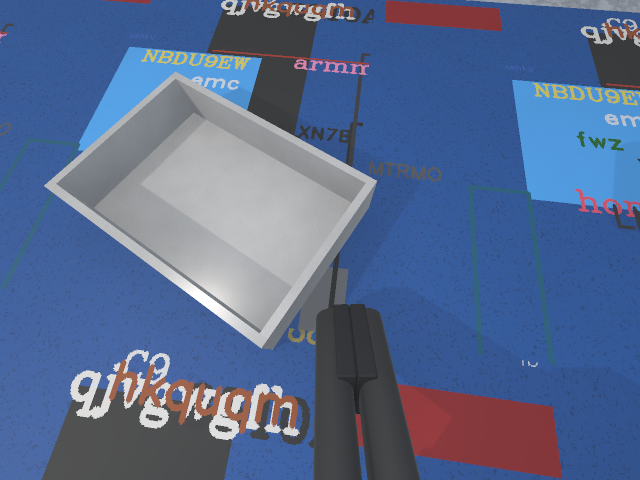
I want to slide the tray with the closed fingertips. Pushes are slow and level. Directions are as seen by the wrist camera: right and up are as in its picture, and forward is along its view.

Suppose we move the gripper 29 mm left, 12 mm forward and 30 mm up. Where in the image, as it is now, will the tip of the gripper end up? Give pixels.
(285, 254)

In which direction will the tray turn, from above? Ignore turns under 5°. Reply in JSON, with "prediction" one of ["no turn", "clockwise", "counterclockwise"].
{"prediction": "no turn"}

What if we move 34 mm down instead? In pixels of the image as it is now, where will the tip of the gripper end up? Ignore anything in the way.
(348, 398)

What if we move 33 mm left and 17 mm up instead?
(274, 284)
